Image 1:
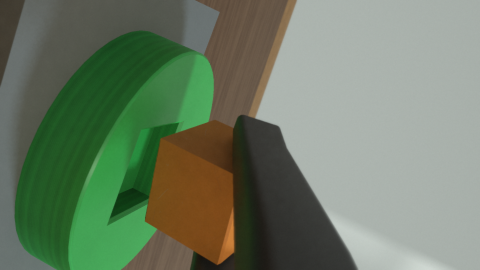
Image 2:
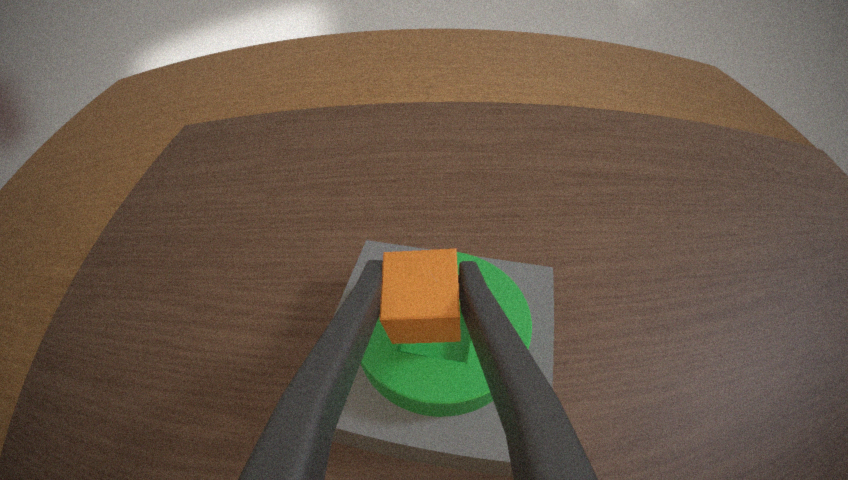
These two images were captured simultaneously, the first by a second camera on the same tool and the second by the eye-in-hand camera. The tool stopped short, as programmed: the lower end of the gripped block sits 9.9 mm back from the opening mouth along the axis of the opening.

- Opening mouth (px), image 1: [148, 169]
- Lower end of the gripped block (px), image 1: [179, 167]
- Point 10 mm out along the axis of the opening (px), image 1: [174, 181]
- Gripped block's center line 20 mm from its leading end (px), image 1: [229, 193]
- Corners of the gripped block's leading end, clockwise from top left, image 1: [160, 138], [211, 121], [195, 190], [144, 217]
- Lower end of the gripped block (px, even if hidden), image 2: [426, 312]
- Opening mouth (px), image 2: [436, 326]
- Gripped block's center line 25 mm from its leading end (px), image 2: [420, 287]
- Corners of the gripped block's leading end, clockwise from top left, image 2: [396, 285], [455, 283], [458, 340], [394, 342]
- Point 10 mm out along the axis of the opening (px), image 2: [437, 315]
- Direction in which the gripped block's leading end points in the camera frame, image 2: [0.09, 0.56, 0.82]
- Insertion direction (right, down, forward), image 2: [0.01, 0.70, 0.71]
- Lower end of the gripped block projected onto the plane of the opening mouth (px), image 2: [426, 323]
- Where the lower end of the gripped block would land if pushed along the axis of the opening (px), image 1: [154, 154]

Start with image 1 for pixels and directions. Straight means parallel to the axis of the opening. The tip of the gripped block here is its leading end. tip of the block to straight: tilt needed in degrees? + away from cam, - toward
-11°

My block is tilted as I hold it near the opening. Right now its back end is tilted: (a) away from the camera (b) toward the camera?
b

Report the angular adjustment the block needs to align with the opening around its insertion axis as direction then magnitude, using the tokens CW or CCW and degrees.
CW 12

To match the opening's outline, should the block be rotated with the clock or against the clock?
with

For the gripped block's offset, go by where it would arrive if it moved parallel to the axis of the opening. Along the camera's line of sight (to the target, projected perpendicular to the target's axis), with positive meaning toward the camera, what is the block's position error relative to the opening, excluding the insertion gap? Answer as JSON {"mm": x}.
{"mm": 1}

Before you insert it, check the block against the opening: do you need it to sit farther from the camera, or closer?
Farther

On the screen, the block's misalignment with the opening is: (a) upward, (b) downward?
(a) upward

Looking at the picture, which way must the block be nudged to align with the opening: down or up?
Down
